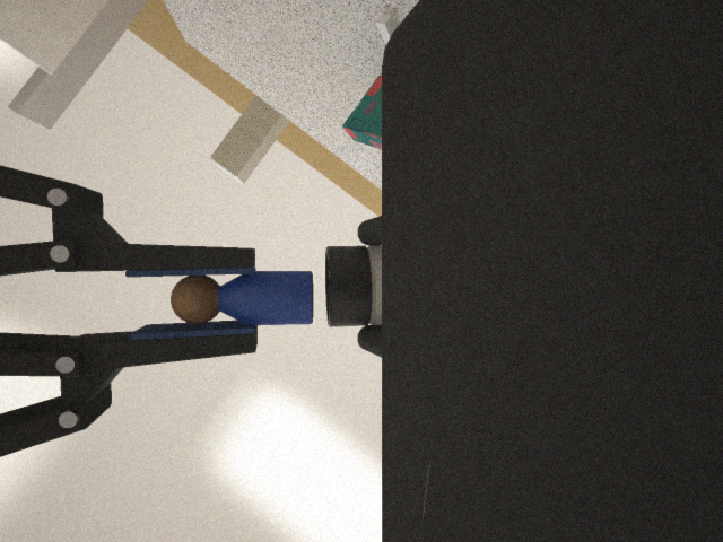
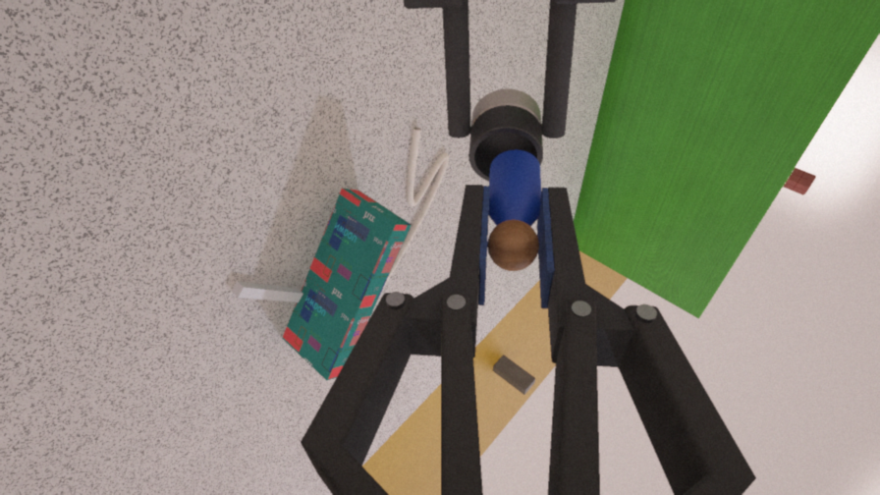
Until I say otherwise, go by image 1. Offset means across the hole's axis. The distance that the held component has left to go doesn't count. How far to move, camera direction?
1.2 mm toward the camera.
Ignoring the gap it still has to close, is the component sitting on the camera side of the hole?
No
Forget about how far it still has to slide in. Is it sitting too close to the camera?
No
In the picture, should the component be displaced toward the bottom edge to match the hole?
No
